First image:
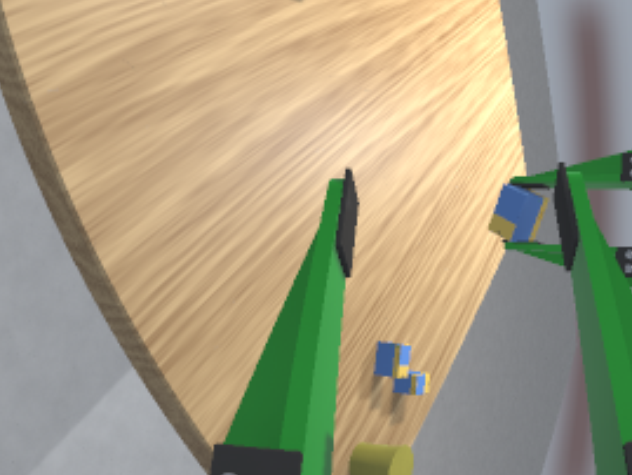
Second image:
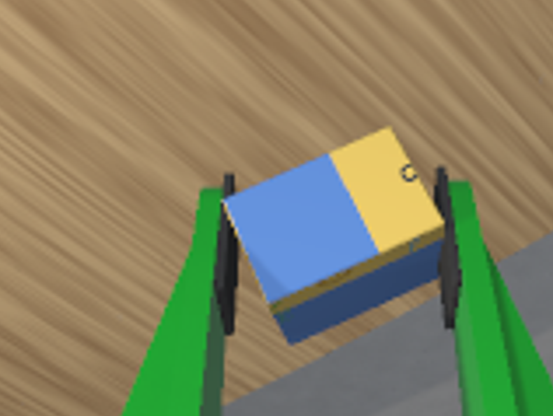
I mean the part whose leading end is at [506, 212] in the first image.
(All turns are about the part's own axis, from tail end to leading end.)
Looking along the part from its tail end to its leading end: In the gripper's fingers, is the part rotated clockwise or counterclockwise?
Counterclockwise

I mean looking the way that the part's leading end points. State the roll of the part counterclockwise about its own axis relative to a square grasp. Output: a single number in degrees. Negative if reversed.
23

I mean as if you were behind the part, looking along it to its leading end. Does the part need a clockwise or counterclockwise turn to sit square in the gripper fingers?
Clockwise

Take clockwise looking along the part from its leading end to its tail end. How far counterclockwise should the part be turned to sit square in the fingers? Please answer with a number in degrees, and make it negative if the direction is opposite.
23
